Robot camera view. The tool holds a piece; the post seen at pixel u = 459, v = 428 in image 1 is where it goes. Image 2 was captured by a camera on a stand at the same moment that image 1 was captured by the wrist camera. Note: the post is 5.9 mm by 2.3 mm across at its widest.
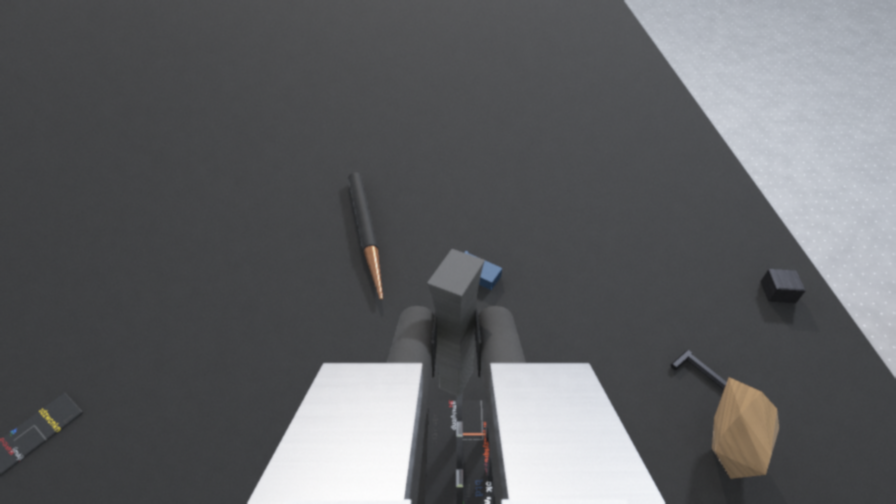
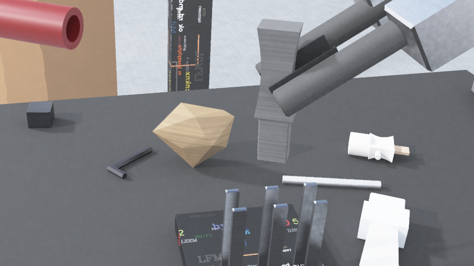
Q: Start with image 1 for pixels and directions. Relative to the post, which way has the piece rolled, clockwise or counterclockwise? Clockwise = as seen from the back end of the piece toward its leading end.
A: clockwise
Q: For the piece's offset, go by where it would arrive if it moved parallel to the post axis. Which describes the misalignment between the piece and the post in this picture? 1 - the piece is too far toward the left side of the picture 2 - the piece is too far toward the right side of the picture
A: 1
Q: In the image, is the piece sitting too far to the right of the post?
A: No
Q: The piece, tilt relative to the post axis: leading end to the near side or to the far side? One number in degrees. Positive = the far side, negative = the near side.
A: -2.6
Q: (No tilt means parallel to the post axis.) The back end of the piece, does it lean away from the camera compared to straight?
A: Yes
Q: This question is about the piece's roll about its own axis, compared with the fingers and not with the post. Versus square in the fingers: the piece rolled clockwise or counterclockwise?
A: clockwise
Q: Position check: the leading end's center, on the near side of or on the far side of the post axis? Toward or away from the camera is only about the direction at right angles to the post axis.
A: far side
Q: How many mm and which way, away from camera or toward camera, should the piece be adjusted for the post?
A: 6.2 mm toward the camera.
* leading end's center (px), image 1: [456, 379]
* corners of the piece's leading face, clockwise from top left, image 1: [453, 362], [473, 371], [459, 397], [438, 388]
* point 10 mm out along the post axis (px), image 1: [459, 416]
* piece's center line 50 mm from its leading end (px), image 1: [456, 282]
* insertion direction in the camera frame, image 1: [0.00, 0.68, 0.73]
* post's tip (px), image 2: [281, 204]
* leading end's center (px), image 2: [273, 157]
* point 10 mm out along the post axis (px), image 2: [283, 185]
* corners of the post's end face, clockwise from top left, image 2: [275, 204], [286, 203], [286, 204], [276, 205]
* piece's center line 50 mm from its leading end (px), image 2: [279, 37]
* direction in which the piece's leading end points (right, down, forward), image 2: [-0.02, 0.87, 0.50]
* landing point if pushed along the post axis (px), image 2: [267, 207]
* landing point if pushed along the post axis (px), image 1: [456, 412]
